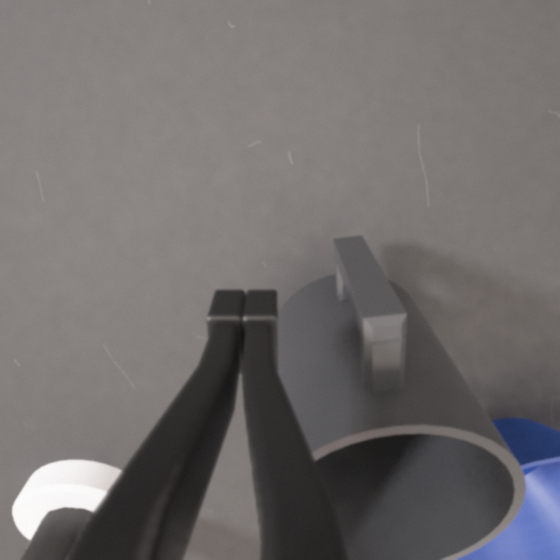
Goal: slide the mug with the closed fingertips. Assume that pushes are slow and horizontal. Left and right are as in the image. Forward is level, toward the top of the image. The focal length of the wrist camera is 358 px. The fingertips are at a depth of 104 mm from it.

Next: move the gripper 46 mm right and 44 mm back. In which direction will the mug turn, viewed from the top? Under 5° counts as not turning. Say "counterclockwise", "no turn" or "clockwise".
clockwise

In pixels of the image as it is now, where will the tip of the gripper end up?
(383, 420)
